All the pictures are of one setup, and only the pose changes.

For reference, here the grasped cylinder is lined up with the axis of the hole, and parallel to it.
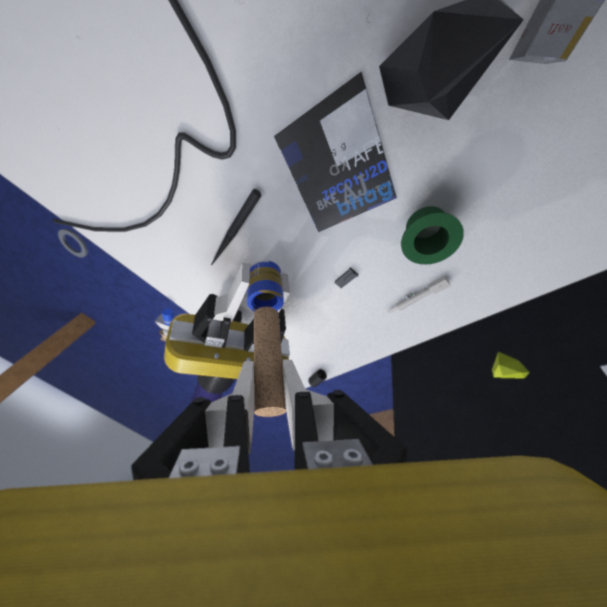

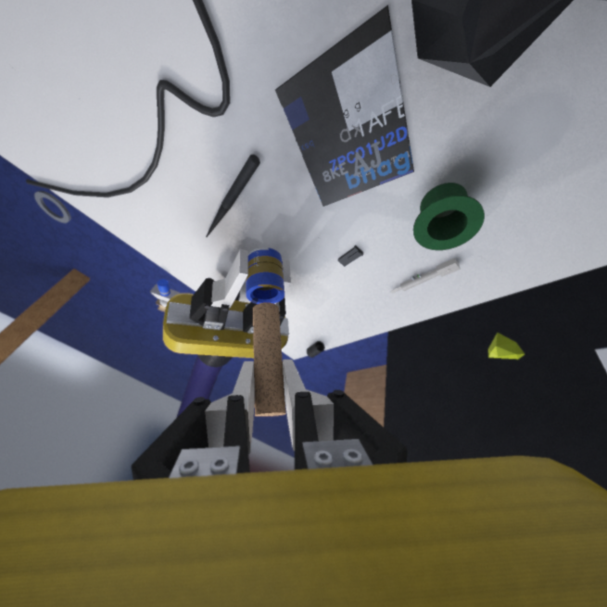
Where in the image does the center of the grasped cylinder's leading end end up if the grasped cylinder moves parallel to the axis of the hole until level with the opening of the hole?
[265, 295]

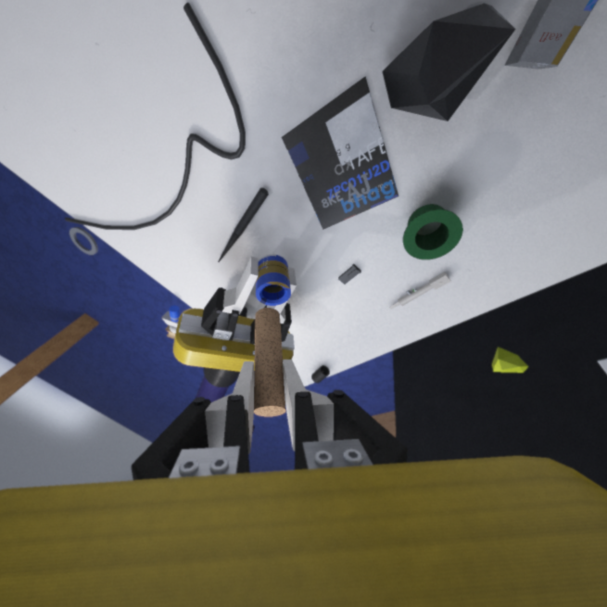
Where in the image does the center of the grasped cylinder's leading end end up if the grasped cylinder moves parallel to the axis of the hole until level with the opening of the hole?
[266, 293]

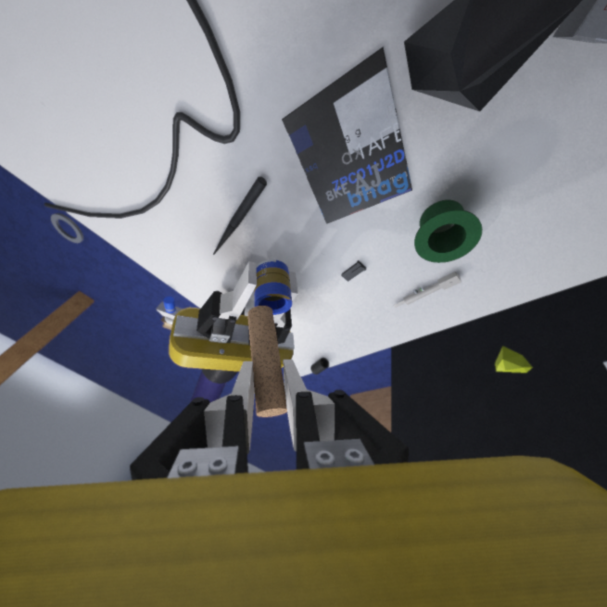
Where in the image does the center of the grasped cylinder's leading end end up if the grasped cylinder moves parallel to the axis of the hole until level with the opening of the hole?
[260, 305]

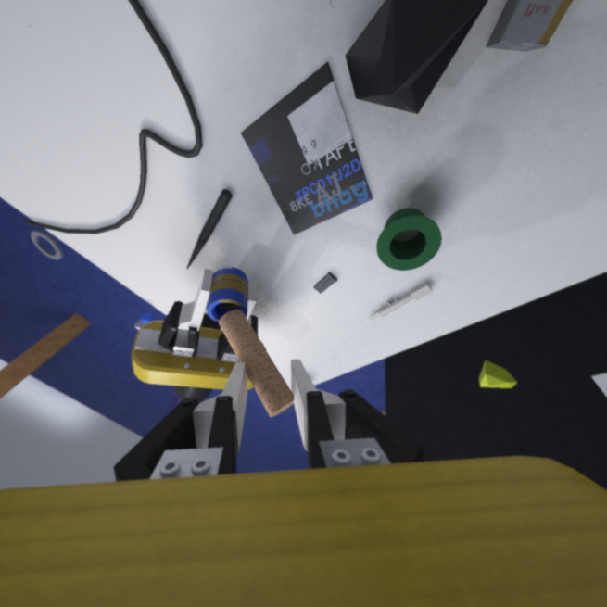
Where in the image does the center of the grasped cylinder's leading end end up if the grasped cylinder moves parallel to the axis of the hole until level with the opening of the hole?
[231, 313]

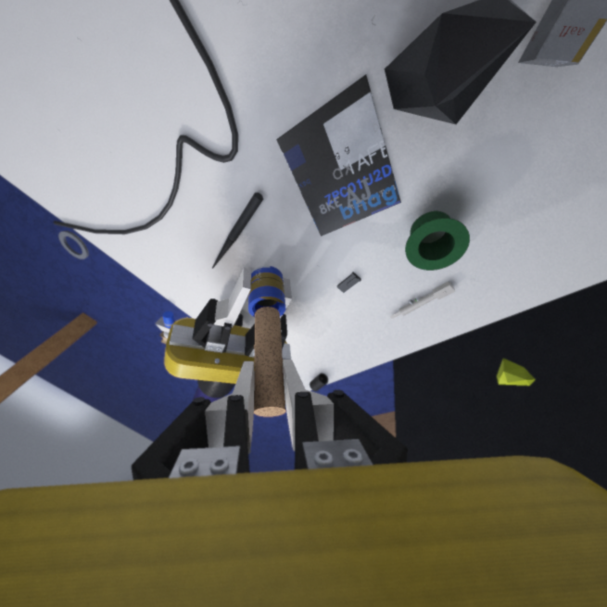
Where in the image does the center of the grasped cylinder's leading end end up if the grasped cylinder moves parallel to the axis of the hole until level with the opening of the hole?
[267, 309]

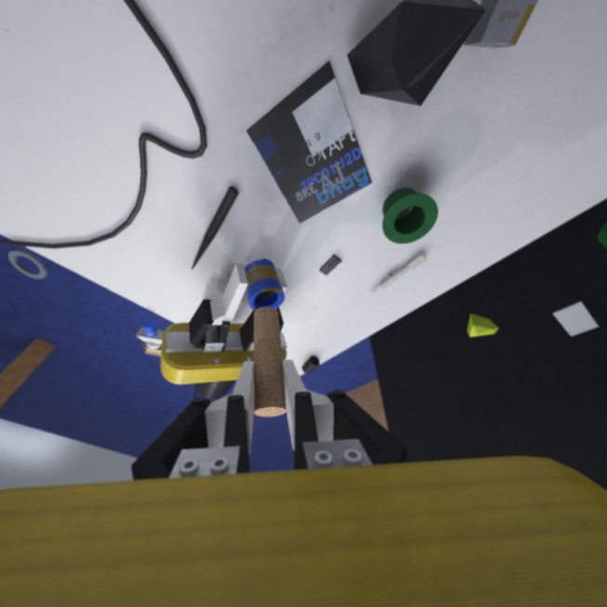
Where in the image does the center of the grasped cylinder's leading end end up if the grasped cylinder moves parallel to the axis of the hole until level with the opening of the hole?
[262, 301]

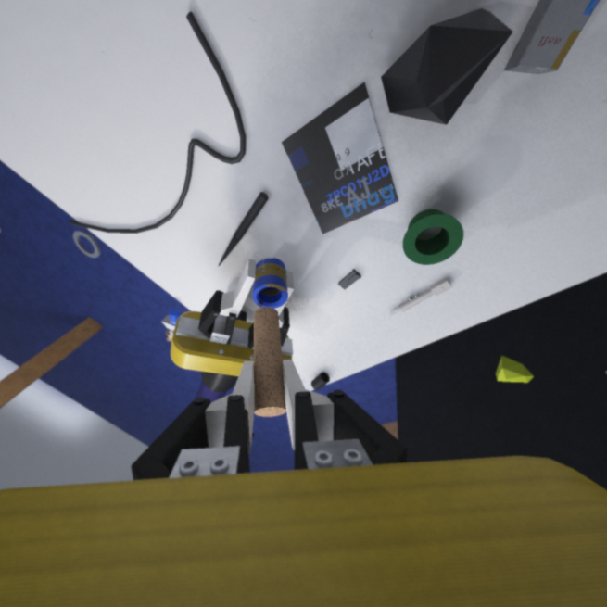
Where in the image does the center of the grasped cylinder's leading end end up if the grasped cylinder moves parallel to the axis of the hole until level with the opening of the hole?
[266, 295]
